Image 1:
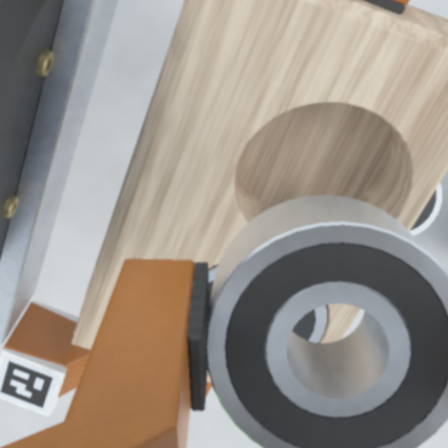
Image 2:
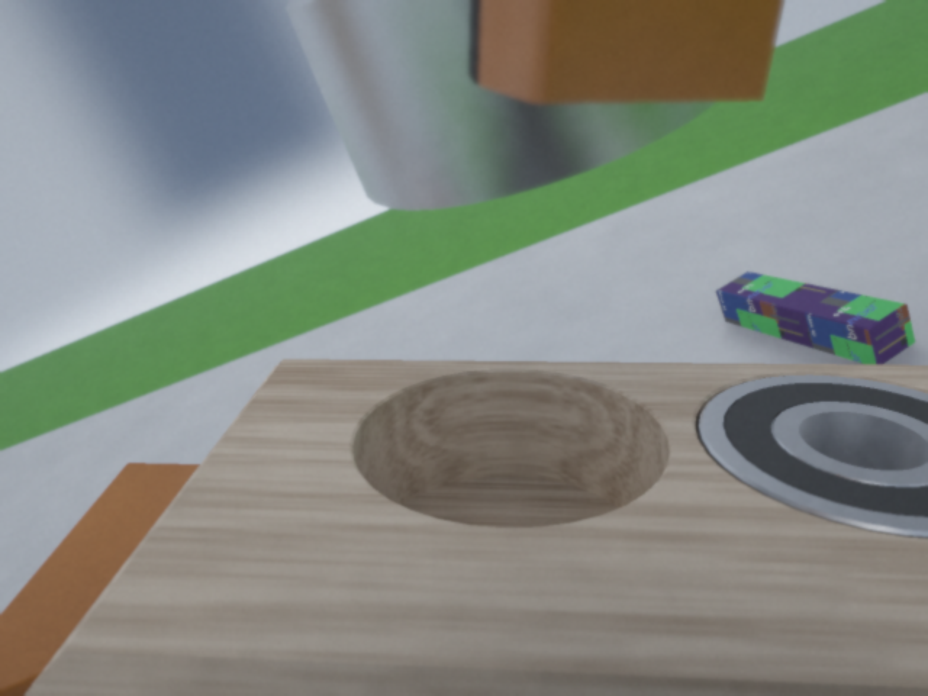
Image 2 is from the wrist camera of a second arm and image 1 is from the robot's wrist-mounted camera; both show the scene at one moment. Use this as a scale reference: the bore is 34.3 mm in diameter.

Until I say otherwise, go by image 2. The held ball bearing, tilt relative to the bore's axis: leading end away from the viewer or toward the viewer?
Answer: Away
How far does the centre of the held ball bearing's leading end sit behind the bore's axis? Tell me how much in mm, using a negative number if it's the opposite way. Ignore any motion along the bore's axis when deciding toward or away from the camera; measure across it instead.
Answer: -4
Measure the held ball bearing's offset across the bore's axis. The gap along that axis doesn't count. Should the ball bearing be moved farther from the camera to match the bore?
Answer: Yes
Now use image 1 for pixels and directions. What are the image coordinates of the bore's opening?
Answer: (322, 184)
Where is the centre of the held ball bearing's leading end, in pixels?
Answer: (322, 303)
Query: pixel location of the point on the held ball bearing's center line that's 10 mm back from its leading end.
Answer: (331, 331)
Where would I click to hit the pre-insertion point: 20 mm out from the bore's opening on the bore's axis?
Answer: (339, 244)
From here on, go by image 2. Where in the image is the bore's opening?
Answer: (509, 433)
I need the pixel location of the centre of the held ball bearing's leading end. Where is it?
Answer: (539, 121)
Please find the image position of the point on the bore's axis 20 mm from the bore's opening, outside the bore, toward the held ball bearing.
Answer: (509, 256)
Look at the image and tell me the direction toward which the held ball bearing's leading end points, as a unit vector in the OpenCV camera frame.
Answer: [0.33, 0.82, 0.47]
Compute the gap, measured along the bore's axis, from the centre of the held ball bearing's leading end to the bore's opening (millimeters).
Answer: 33
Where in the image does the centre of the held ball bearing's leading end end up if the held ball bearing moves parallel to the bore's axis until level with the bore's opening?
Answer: (535, 451)
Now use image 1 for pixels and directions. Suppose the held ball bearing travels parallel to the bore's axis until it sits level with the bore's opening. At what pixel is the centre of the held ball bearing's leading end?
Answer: (298, 189)
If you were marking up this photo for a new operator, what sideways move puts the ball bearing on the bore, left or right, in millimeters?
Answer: Right, 5 mm
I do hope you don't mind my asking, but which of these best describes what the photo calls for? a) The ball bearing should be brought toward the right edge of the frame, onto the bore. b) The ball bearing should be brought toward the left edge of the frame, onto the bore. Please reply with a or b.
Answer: a
